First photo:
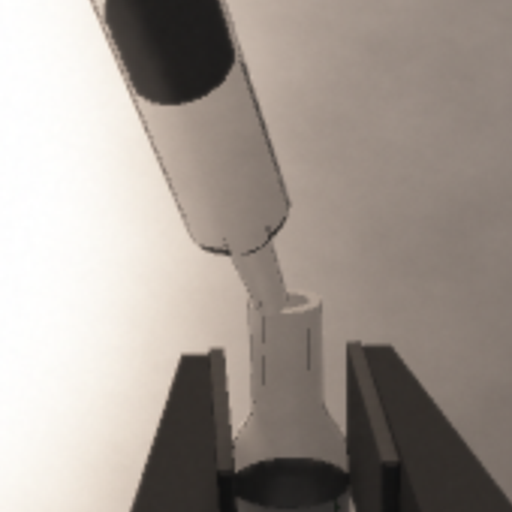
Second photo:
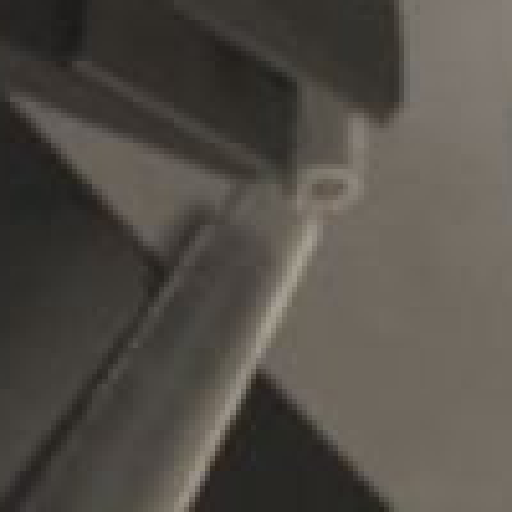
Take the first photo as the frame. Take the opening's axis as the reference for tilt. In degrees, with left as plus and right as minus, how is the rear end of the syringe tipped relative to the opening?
+12°

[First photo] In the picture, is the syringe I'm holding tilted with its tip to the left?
No

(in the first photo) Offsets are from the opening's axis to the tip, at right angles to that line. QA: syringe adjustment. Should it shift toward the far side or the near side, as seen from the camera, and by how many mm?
Far side, 6.1 mm

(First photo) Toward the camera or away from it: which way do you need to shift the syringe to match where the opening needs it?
Away

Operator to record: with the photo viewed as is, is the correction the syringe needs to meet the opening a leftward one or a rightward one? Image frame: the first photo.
Rightward

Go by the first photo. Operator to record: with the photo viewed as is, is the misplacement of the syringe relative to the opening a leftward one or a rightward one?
Leftward

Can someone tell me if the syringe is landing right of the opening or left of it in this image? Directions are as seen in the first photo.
It's landing left of it.

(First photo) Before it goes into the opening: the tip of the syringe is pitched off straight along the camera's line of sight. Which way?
Away from the lens

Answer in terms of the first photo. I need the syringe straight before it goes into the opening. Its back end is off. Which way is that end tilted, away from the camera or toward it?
Toward the camera.
